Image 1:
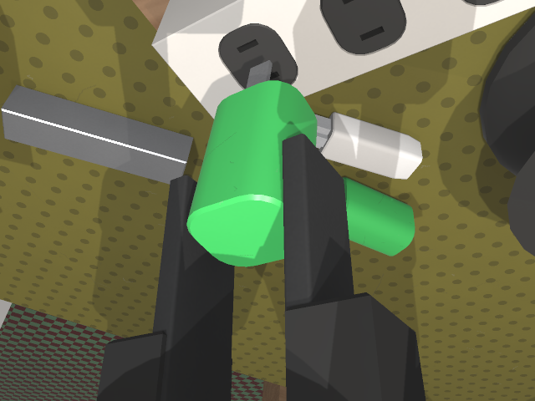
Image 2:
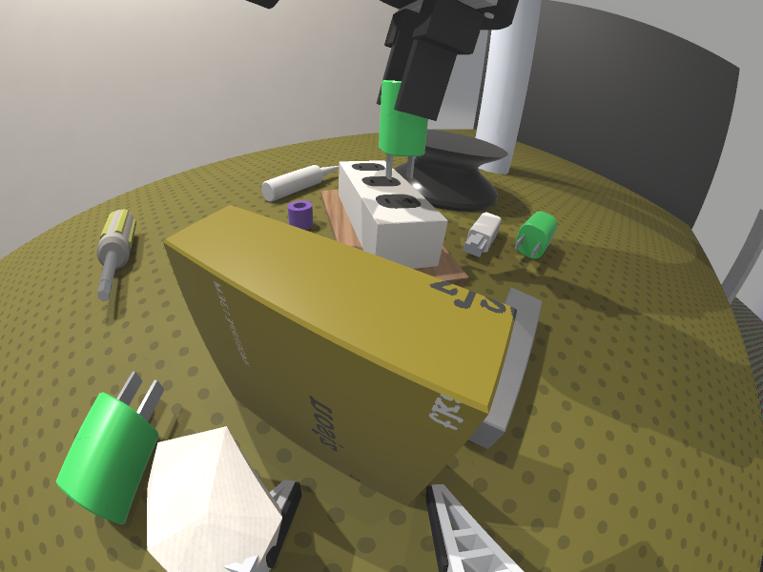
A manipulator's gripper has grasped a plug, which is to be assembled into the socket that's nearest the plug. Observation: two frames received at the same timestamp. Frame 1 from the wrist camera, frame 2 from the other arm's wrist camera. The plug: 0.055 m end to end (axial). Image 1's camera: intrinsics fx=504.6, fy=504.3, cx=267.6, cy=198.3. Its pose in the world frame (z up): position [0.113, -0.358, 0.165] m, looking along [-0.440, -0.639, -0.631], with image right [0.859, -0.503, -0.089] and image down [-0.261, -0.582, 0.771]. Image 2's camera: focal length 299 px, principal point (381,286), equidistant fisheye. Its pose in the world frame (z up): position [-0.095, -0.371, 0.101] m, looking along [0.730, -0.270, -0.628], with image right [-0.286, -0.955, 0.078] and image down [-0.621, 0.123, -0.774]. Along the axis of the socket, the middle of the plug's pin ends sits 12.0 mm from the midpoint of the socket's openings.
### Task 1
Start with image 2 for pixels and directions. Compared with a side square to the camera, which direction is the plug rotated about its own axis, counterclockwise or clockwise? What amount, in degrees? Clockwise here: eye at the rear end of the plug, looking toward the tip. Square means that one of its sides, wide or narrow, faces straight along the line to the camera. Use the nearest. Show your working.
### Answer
Across its tip, its midline runs from (387,178) to (410,177)
Square to the camera, that would run from (386,177) to (411,179)
So it's rolled about 21° counterclockwise
Answer: Counterclockwise, 21°
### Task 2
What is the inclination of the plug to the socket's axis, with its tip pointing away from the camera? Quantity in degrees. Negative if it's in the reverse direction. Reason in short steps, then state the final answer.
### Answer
If it were straight, the plug would be seen about 72° from end-on
It's seen about 71° from end-on
Its rear end leans 72 - 71 = 1° closer to the camera, so its tip points farther from the camera
Answer: 1
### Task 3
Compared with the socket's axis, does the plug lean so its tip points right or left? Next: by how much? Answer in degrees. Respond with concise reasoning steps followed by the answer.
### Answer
Tip at (399,178)
30 mm back along its center line: (403,127)
If it were straight, that would be at (404,127)
The difference has a component of 1.5 px left
At about 1.88 px/mm, that's 1.5 / 1.88 = 0.8 mm
Its rear end leans asin(0.8 / 30) = 2° that way, so its tip points right
Answer: Right, 2°
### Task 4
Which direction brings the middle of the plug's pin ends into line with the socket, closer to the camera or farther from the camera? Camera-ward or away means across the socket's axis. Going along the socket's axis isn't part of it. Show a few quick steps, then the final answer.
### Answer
Image 2: tip at (399,178), socket at (398,200)
Image 1: tip at (272,82), socket at (258,62)
Let g be the gap along the axis, d the offset away from image 2's camera, and s the offset to the right in image 2
s ≈ -1.2 mm
In image 2 it looks 13.2 mm out along the axis: 0.92 g + 0.38 d = 13.2
In image 1 it looks 5.0 mm across the axis (right is positive): 0.95 d + 0.3 s = 5.0
Solving: g = 12.0 mm, d = 5.6 mm
Answer: Closer
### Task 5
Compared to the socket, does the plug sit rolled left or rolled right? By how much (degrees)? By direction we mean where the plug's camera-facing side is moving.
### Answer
0°
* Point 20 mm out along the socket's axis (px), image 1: (251,104)
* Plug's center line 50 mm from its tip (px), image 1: (251,217)
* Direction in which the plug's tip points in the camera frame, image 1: [0.10, -0.75, 0.65]
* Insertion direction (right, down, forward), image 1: [0.09, -0.77, 0.63]
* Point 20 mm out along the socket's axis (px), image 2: (402,167)
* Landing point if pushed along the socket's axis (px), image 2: (396,197)
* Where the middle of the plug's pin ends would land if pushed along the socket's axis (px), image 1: (276,57)
